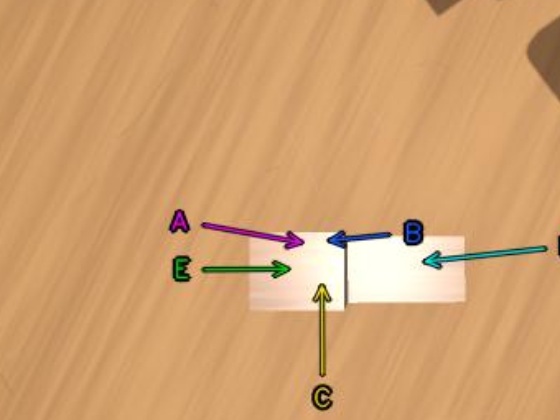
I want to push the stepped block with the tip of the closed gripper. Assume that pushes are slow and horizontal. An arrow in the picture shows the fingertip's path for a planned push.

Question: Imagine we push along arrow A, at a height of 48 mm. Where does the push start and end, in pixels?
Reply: From (203, 225) to (300, 242)

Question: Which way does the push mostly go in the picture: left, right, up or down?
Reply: right

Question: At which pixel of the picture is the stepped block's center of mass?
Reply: (328, 270)

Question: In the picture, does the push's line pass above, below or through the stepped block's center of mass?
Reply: Above it

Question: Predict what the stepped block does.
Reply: It slides, and turns clockwise by about 10° (seen from above).
